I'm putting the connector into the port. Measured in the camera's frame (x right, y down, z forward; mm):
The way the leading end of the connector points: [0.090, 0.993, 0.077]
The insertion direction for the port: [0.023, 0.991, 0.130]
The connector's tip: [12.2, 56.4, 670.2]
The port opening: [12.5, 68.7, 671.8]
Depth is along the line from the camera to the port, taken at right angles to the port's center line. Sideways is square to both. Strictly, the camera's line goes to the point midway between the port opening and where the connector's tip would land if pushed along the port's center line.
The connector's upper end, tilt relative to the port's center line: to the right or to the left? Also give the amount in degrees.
left, 3.9°
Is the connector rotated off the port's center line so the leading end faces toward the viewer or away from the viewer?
toward
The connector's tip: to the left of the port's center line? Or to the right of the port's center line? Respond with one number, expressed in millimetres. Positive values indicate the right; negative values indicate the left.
0.0
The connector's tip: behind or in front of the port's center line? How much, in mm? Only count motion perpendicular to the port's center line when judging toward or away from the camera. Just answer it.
0.0 mm
